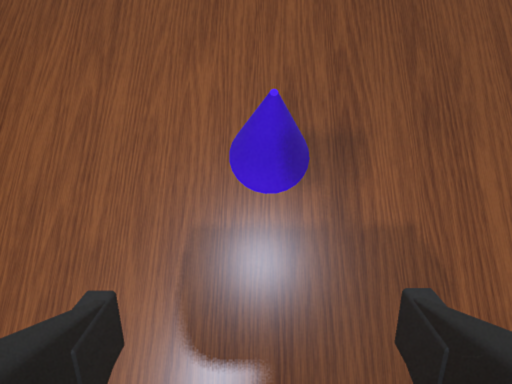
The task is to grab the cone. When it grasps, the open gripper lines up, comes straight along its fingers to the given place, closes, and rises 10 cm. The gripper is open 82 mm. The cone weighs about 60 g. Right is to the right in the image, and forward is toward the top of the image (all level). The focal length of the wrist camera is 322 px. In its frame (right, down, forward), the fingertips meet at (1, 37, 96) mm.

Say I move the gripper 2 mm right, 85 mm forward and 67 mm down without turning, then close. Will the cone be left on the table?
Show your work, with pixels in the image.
Open fingertips: (191, 150) and (334, 149)
Their height above the table: 39 mm
Way in: clear.
The fingers overlap it by 7 mm from their tips.
They meet a corner or a slope.
That's too steep for friction to hold.
Answer: Yes

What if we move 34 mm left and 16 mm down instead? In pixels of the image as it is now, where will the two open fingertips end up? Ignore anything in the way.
(42, 314) and (279, 313)
